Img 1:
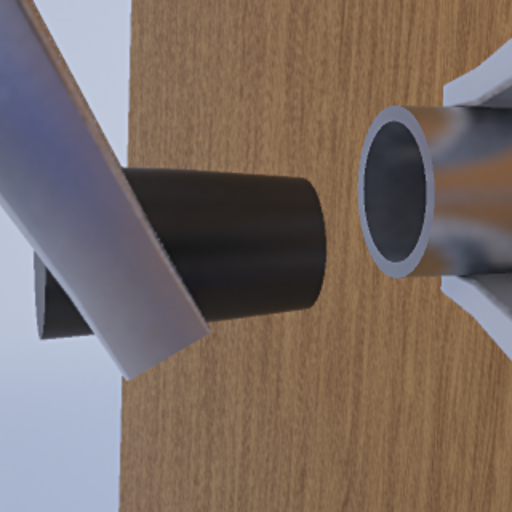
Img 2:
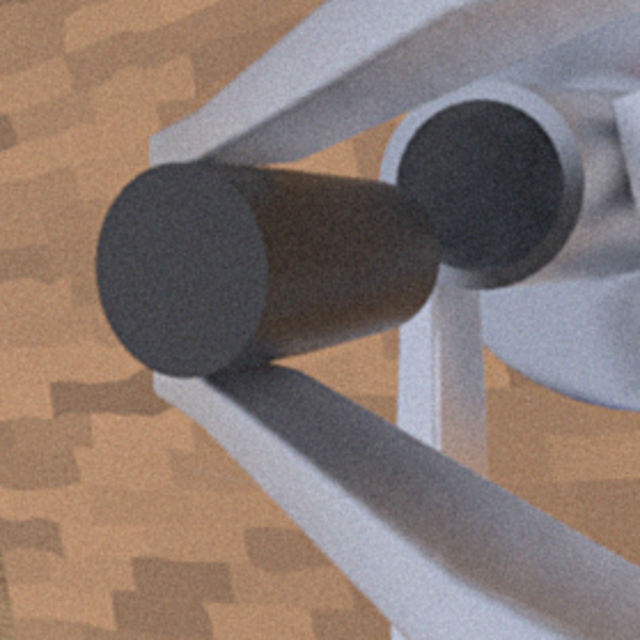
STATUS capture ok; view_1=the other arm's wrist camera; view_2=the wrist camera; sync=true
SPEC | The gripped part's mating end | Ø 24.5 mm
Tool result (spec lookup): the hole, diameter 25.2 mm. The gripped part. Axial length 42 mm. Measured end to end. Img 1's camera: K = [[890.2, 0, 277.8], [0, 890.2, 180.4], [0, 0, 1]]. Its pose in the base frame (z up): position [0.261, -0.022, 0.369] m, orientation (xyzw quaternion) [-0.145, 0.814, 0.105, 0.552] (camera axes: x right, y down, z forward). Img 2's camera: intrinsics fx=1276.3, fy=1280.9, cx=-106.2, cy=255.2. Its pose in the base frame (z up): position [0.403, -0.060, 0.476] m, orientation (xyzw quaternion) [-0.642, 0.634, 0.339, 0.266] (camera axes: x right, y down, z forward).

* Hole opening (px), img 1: (392, 191)
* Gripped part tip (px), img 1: (301, 243)
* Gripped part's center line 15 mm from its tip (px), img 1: (212, 246)
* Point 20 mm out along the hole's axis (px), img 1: (286, 193)
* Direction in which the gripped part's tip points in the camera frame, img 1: [0.95, -0.01, 0.32]
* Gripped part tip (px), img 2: (367, 256)
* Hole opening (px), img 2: (475, 185)
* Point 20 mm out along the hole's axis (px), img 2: (402, 186)
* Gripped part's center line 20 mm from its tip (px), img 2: (282, 262)
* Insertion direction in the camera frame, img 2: [0.78, -0.04, 0.62]
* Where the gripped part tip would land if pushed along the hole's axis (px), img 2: (440, 250)
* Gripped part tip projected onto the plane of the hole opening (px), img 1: (412, 239)

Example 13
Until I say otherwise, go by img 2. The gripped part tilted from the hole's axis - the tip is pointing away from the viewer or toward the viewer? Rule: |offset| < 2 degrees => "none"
none

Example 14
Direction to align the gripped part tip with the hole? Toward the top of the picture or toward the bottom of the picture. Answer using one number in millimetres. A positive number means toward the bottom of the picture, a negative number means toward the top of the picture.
-9.4

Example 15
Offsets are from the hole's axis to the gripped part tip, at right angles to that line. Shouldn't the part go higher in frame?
Yes

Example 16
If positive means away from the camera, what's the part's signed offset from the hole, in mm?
+5.7 mm

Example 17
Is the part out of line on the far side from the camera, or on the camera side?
On the far side from the camera, 5.7 mm.

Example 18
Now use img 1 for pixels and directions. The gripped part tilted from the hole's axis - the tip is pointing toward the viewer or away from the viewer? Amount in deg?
0 degrees

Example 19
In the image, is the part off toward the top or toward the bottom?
Bottom

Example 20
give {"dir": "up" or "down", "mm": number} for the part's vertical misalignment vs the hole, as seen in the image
{"dir": "down", "mm": 8.4}
